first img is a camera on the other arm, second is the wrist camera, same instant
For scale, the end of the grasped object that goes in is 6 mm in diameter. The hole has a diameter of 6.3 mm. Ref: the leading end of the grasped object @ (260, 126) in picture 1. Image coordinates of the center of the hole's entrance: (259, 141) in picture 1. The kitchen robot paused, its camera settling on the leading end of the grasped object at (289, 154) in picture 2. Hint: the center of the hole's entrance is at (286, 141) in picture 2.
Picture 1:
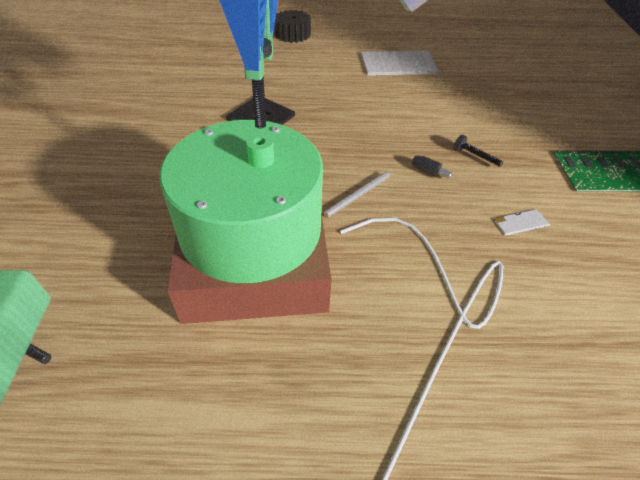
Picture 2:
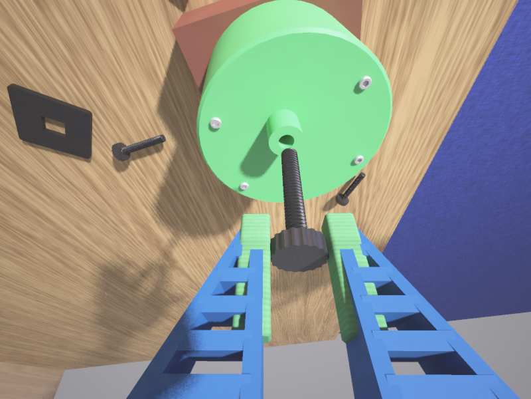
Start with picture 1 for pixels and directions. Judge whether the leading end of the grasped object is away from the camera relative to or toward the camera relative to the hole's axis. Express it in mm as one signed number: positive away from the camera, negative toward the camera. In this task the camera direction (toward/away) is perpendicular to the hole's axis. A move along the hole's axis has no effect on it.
0.0
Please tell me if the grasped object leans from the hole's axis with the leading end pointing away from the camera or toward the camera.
Toward
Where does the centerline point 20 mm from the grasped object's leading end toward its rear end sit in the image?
(258, 88)
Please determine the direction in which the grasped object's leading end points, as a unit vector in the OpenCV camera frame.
[-0.03, 0.72, 0.69]
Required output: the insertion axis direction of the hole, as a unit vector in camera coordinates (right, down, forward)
[-0.02, 0.66, 0.75]
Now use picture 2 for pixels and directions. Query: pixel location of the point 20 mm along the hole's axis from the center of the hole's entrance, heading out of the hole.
(294, 176)
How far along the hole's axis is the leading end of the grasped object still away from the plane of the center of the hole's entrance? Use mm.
9.2 mm
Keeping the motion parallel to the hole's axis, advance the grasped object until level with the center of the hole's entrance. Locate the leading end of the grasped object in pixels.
(285, 139)
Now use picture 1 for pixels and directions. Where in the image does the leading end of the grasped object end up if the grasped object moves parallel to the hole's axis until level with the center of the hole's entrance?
(261, 141)
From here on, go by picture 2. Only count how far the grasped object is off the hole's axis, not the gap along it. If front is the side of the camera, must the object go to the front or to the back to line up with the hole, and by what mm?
To the back, 1.2 mm.
